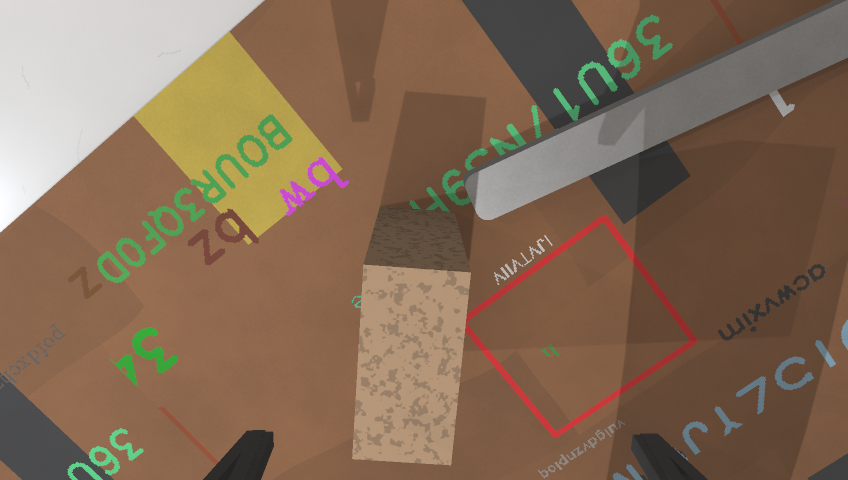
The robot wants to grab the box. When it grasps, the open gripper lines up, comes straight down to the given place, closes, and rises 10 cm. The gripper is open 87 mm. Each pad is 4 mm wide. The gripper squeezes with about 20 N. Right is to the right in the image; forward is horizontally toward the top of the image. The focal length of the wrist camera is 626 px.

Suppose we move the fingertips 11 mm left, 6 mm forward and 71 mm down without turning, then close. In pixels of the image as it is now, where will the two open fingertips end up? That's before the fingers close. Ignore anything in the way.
[286, 309] and [534, 311]

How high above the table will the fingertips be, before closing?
53 mm

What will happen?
It's held firmly, and lifts cleanly.

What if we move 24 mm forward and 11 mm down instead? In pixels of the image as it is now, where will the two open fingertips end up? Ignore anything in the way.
[277, 329] and [624, 332]

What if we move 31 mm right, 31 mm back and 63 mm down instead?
[406, 414] and [651, 416]

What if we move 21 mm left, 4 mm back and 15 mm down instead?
[207, 420] and [532, 423]

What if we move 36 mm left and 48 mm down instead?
[193, 353] and [468, 356]

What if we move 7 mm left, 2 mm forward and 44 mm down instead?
[281, 353] and [561, 356]

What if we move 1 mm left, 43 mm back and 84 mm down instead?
[324, 415] and [547, 417]

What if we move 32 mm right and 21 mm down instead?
[405, 394] and [718, 396]
